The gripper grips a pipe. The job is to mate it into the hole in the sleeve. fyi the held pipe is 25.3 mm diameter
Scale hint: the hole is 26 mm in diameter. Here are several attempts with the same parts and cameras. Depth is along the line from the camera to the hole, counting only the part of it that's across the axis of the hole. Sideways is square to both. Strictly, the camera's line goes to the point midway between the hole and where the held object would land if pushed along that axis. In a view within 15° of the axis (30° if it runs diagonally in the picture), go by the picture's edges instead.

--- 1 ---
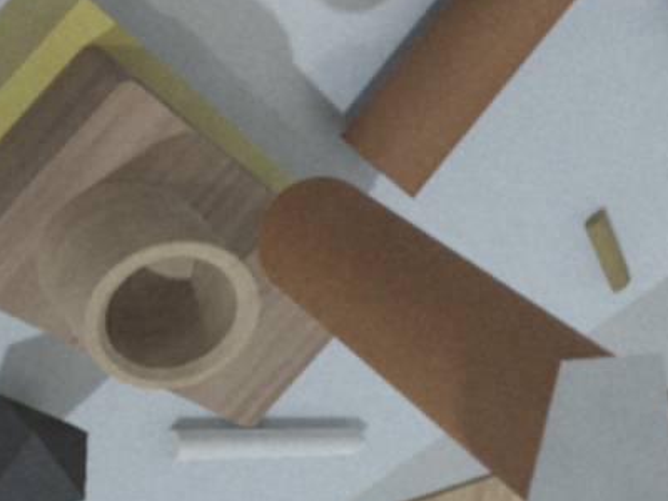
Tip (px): [320, 239]

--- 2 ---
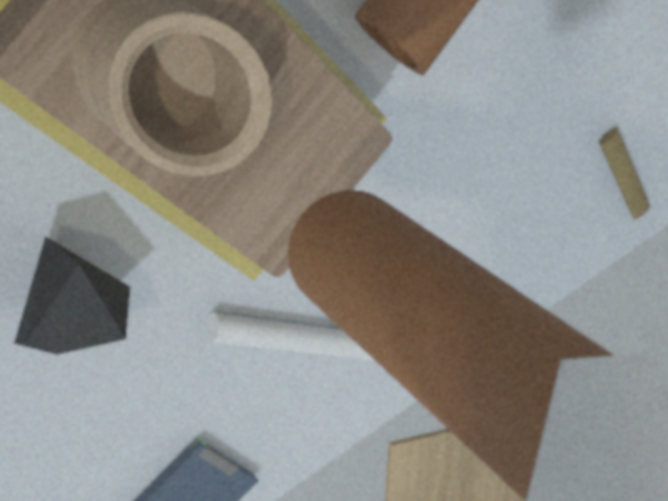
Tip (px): [349, 251]

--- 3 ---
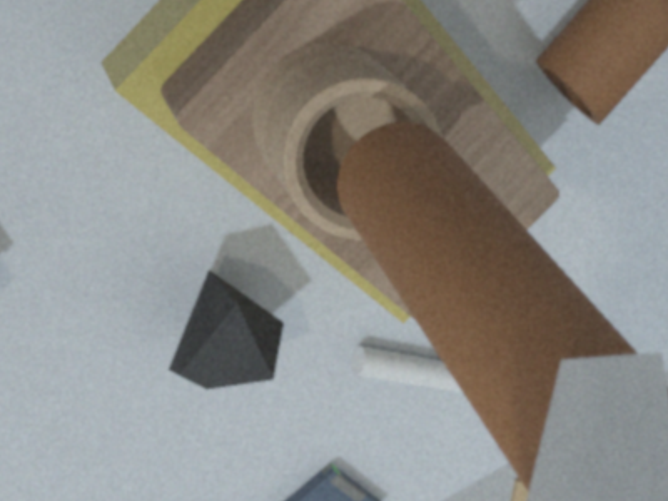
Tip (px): [400, 183]

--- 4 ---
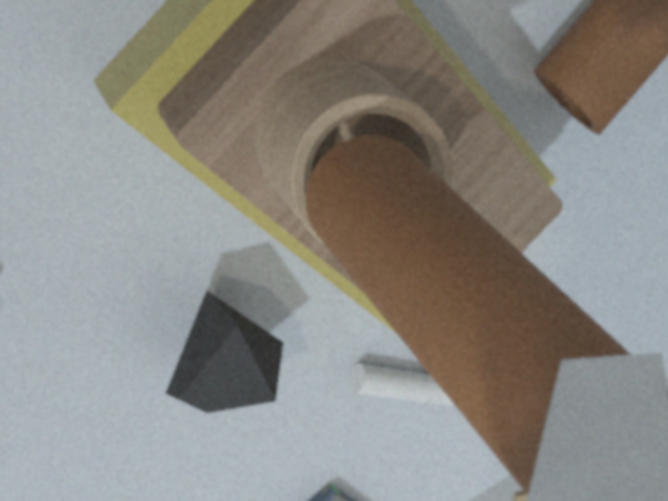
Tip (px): [368, 197]

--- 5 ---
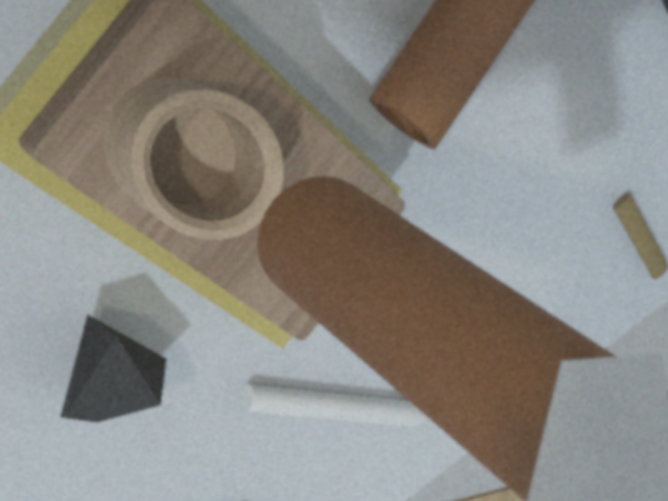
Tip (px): [320, 239]

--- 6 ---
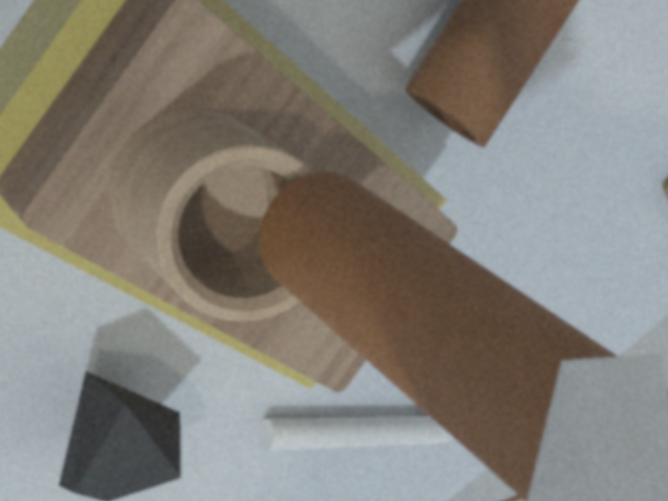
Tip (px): [322, 235]

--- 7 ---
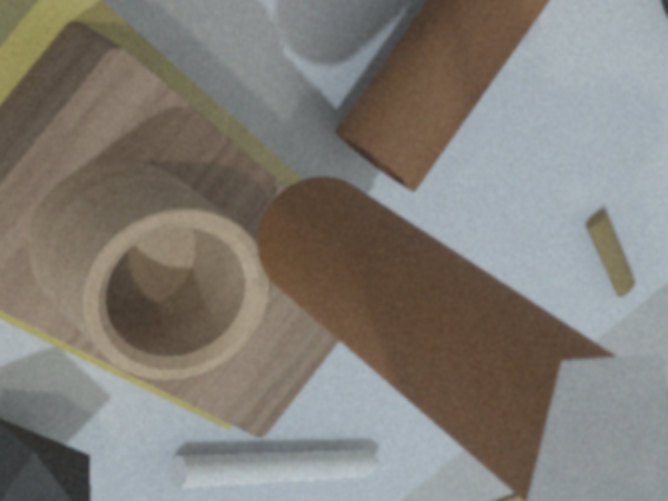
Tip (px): [320, 239]

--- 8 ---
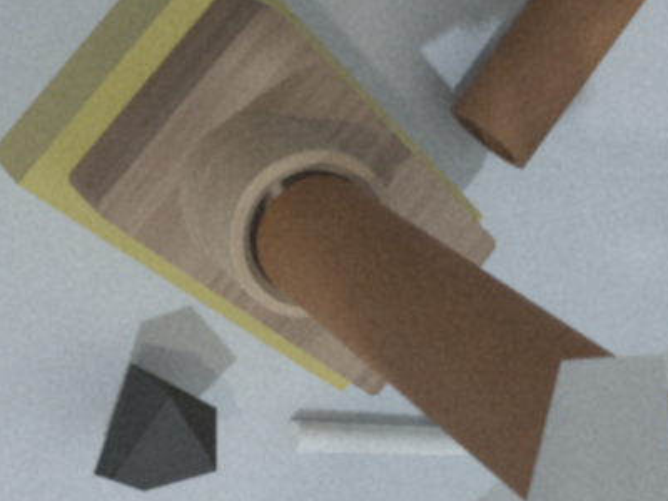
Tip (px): [320, 239]
